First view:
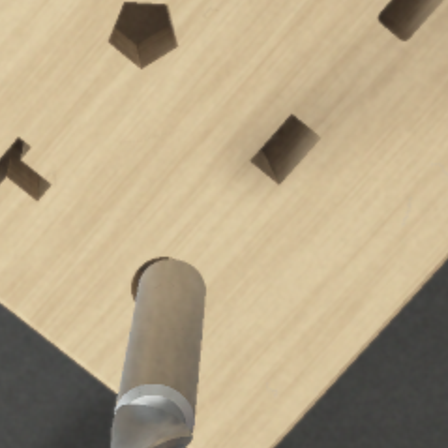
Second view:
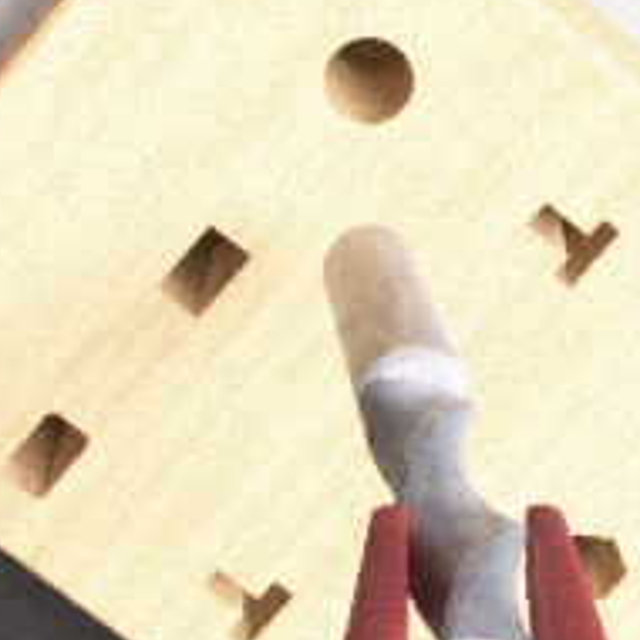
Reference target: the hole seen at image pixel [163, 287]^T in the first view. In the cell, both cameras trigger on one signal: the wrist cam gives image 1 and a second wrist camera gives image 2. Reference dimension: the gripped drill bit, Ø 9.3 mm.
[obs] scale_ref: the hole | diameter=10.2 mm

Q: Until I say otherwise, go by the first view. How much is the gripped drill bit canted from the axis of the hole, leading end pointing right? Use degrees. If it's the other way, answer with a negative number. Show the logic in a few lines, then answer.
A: Leading end at [172, 287]
30 mm back along its center line: [158, 392]
If it were straight, that would be at [187, 371]
The difference has a component of 32.0 px left
At about 8.39 px/mm, that's 32.0 / 8.39 = 3.8 mm
Its tail end leans asin(3.8 / 30) = 7° that way, so its leading end points right
Answer: 7

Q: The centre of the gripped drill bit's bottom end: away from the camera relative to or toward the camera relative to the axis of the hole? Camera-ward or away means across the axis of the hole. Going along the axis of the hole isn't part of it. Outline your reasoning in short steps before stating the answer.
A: The first view: leading end at [172, 287], hole at [163, 287]
The second view: leading end at [368, 267], hole at [368, 81]
Let g be the gap along the axis, d the offset away from the first view's camera, and s the offset to the right in the first view
s ≈ 1.4 mm
In the first view it looks 0.1 mm out along the axis: 0.34 g + 0.94 d - 0.01 s = 0.1
In the second view it looks 18.3 mm out along the axis: 0.3 g - 0.93 d + 0.2 s = 18.3
Solving: g = 28.5 mm, d = -10.2 mm
Answer: toward

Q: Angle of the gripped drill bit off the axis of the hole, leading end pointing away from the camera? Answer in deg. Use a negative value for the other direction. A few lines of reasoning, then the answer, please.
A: If it were straight, the gripped drill bit would be seen about 20° from end-on
It's seen about 25° from end-on
Its tail end leans 25 - 20 = 5° away from the camera, so its leading end points toward the camera
Answer: -5
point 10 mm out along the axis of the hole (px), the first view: [166, 309]
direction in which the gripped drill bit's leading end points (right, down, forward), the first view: [0.11, -0.29, 0.95]
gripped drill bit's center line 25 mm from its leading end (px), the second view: [397, 352]
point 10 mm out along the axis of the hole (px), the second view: [367, 109]
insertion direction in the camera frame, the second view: [0.00, -0.22, 0.98]
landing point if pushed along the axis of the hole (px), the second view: [372, 168]
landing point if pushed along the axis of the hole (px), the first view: [161, 226]
